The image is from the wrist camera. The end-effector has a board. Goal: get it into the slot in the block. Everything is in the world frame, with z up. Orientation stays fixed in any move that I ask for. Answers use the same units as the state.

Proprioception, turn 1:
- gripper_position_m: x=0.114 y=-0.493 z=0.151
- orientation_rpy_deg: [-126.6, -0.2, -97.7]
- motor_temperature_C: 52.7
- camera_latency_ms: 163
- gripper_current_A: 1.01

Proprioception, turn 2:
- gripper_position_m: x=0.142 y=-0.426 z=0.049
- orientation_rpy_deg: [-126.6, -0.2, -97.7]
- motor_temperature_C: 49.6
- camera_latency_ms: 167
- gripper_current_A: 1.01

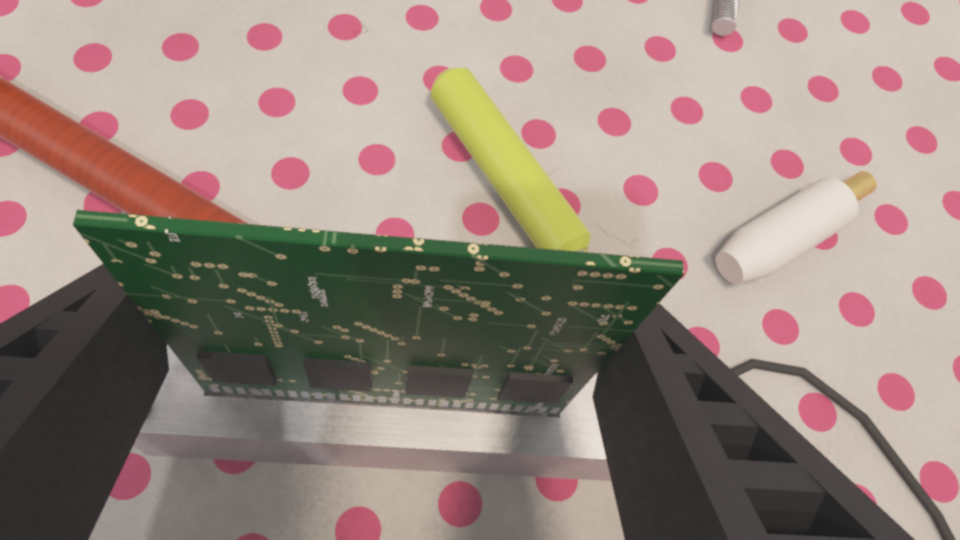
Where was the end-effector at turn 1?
x=0.114 y=-0.493 z=0.151

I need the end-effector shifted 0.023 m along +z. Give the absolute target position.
x=0.142 y=-0.426 z=0.072
